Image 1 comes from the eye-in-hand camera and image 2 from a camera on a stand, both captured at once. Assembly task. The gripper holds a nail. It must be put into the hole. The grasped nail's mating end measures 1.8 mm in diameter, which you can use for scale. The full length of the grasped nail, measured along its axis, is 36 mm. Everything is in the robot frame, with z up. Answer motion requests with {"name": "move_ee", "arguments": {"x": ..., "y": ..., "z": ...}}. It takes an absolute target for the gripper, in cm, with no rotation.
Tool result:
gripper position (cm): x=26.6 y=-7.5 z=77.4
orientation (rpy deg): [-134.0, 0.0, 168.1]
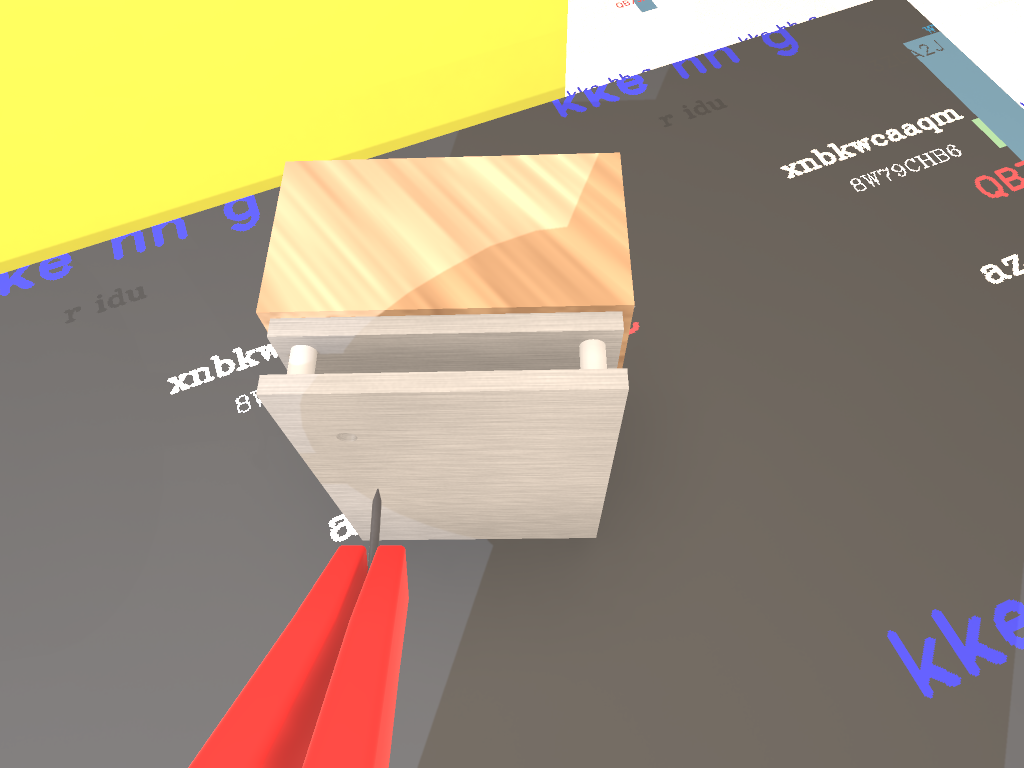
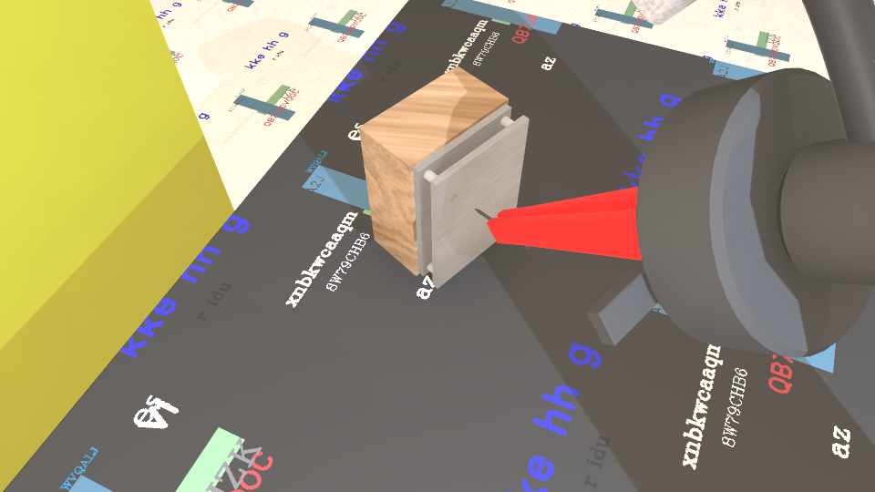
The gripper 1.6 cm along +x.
{"name": "move_ee", "arguments": {"x": 28.2, "y": -7.5, "z": 77.4}}
